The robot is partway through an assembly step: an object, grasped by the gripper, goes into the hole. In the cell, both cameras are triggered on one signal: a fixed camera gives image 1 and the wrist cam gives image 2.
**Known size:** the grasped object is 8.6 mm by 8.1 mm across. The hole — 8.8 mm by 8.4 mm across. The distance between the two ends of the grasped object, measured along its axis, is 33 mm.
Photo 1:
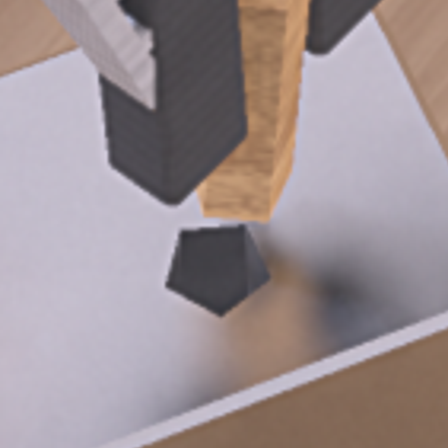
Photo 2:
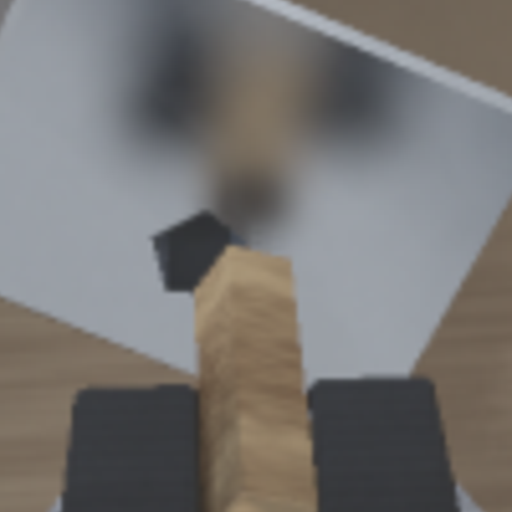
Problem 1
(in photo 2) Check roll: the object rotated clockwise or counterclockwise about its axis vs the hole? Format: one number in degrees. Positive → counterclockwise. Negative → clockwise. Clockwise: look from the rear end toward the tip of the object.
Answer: 27
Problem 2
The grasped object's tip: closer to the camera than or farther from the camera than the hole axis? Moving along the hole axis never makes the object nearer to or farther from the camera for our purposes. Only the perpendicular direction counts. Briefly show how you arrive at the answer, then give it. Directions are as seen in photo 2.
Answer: Photo 2: tip at (248, 287), hole at (200, 256)
Photo 1: tip at (238, 181), hole at (216, 267)
Let g be the gap along the axis, d the offset away from photo 2's camera, and s the offset to the right in photo 2
s ≈ 4.2 mm
In photo 2 it looks 2.3 mm out along the axis: 0.5 g + 0.87 d - 0.02 s = 2.3
In photo 1 it looks 6.8 mm out along the axis: 0.46 g - 0.65 d + 0.61 s = 6.8
Solving: g = 7.2 mm, d = -1.4 mm
Answer: Closer
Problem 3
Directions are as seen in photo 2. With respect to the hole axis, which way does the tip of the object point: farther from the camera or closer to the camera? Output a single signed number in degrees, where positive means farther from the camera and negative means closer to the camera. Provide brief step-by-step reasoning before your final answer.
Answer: Tip at (248, 287)
20 mm back along its center line: (258, 430)
If it were straight, that would be at (244, 425)
The difference has a component of 4.3 px farther from the camera
At about 11.36 px/mm, that's 4.3 / 11.36 = 0.4 mm
Its rear end leans asin(0.4 / 20) = 1° that way, so its tip points closer to the camera
Answer: -1
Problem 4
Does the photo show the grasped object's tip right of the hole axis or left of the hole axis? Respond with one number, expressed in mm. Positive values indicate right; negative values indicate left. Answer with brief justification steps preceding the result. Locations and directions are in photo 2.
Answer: Tip at (248, 287), hole at (200, 256)
Gap along the axis ≈ 7.3 mm
Pushed straight in, it lands at (249, 243)
Its miss has a component of 48.6 px right
Scale that way ≈ 11.56 px/mm
Offset = 48.6 / 11.56 = 4.2 mm
Answer: 4.2
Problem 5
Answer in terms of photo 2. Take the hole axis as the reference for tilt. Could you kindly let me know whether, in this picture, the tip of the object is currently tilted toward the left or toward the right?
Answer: The tip is tilted toward the left.
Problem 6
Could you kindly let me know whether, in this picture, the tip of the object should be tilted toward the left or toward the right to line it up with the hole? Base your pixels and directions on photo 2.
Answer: The tip should be tilted toward the right.
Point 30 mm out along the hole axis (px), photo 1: (210, 87)
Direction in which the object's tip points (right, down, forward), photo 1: [-0.02, 0.50, 0.86]
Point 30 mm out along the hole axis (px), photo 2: (186, 461)
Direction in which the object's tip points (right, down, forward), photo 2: [-0.01, -0.39, 0.92]
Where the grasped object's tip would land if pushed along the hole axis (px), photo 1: (239, 223)
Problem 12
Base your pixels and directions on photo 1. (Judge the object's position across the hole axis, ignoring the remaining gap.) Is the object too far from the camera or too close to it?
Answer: Too far from the camera, by 4.0 mm.
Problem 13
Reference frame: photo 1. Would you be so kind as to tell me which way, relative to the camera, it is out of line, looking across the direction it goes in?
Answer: Away from the camera
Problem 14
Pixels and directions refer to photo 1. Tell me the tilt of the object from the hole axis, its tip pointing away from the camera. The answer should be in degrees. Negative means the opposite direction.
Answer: -1
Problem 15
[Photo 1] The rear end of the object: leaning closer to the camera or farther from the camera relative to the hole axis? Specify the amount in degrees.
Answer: 1 degree farther
